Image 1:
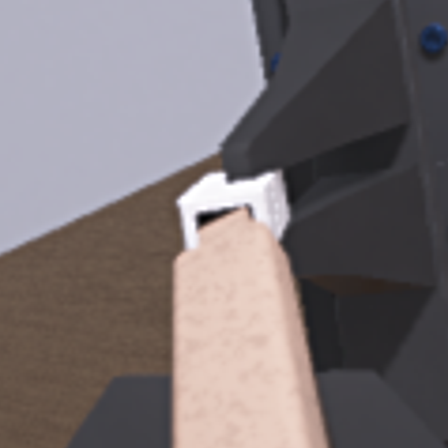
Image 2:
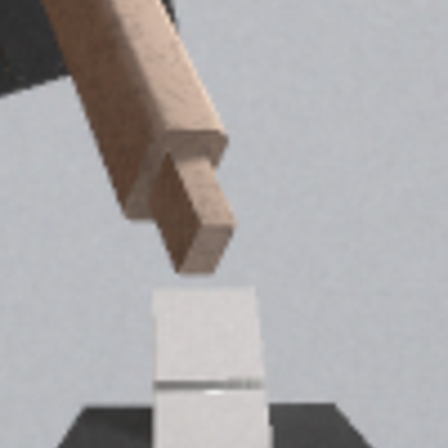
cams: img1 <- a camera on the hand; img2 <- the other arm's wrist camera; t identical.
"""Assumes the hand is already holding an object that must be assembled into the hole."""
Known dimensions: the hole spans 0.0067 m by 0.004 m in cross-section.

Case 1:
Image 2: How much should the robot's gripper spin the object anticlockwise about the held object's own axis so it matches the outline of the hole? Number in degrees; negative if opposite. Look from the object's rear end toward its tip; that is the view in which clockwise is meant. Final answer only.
-17.1
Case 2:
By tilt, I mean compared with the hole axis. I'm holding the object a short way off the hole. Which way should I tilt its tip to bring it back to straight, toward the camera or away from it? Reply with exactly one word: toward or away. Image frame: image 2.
toward
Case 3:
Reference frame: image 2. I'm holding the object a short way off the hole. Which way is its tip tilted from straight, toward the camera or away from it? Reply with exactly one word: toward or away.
away
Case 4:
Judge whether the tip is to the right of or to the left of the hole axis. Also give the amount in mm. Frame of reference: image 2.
1 mm right
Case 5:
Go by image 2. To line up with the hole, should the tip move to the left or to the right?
left
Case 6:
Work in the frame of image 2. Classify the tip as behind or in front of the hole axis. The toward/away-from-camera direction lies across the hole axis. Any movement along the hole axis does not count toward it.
in front
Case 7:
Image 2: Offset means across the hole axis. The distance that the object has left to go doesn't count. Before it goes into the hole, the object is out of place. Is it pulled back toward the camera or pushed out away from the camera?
Pulled back
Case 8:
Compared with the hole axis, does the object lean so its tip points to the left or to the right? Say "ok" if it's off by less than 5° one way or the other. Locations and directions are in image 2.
right
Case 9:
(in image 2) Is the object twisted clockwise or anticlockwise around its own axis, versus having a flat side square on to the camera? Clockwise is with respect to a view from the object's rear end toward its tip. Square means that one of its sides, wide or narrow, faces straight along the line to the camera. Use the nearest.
anticlockwise
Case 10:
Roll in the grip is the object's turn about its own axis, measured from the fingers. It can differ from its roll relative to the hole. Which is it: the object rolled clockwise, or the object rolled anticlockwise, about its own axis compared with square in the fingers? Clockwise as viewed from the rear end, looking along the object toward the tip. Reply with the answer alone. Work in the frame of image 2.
anticlockwise
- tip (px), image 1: (227, 230)
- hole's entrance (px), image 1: (225, 226)
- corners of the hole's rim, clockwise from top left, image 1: (195, 213), (250, 205), (256, 238), (201, 246)
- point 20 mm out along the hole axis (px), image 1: (200, 258)
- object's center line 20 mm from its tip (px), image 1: (236, 316)
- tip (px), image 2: (207, 250)
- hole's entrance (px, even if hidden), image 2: (201, 333)
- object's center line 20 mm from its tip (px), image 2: (139, 94)
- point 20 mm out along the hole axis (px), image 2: (192, 175)
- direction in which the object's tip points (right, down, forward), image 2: [0.27, 0.56, -0.78]
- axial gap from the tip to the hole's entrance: 8 mm
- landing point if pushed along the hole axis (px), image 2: (211, 320)
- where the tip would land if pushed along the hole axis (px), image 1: (236, 218)
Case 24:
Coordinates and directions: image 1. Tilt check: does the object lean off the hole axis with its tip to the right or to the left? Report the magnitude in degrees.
9.5° left
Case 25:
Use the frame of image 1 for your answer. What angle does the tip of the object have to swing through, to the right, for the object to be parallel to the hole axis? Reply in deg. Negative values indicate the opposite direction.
9.5
